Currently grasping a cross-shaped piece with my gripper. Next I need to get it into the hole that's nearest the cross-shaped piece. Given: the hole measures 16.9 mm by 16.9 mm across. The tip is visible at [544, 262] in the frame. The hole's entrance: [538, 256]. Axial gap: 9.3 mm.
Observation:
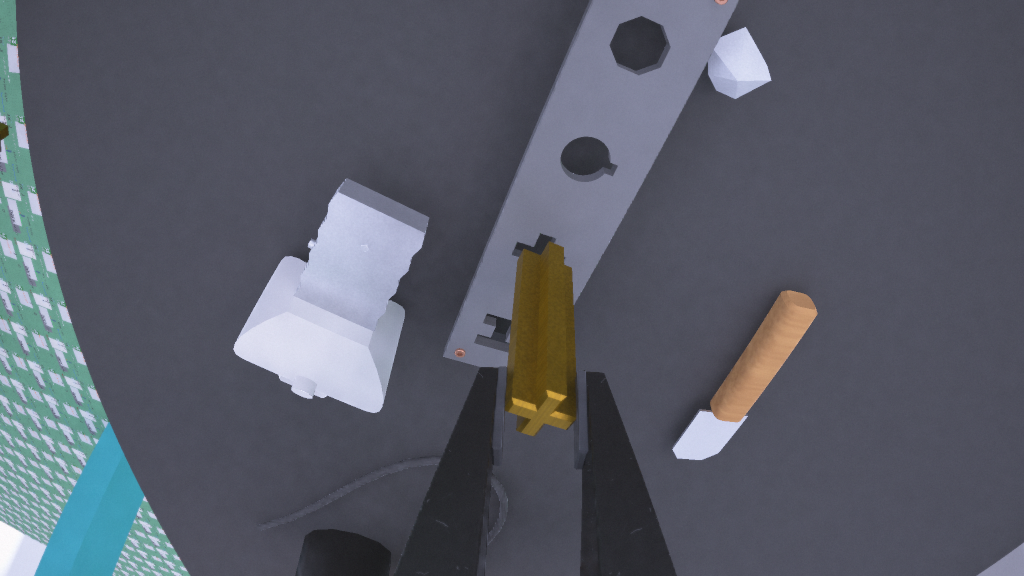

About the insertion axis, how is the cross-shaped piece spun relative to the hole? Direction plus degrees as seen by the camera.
CW 3°

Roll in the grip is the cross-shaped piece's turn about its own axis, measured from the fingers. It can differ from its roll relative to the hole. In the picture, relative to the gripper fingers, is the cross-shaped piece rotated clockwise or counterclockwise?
It's rotated clockwise.

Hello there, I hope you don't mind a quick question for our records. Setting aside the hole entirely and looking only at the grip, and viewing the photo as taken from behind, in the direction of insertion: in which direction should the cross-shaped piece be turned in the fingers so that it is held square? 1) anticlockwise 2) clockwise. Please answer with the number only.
1

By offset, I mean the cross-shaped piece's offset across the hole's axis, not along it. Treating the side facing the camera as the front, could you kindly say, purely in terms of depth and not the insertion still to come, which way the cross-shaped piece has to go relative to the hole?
Toward the back

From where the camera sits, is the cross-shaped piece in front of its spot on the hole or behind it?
in front

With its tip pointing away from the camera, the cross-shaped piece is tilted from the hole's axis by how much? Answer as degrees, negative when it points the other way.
+1

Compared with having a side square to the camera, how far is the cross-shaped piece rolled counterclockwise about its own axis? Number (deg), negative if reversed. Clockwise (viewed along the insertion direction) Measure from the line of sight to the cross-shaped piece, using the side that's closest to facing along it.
-24
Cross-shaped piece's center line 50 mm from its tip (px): [541, 382]
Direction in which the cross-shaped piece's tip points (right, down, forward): [0.06, -0.61, 0.79]
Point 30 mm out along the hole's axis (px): [540, 317]
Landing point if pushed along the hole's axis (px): [544, 245]
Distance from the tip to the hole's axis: 4.6 mm
